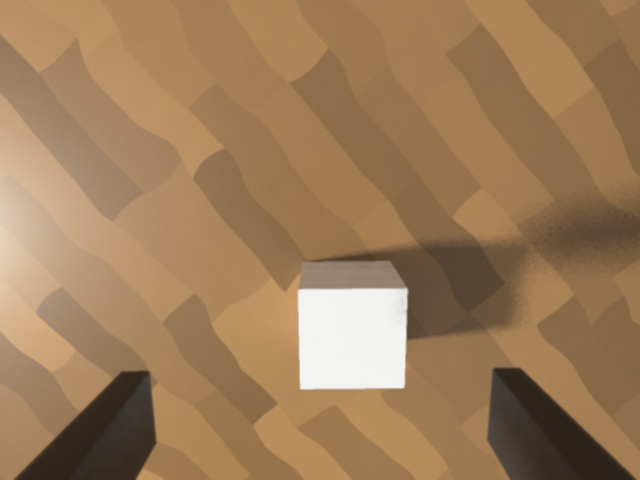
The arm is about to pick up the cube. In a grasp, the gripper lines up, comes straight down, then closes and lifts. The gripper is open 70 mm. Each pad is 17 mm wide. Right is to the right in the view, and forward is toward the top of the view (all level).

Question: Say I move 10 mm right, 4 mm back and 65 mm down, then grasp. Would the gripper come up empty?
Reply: No.
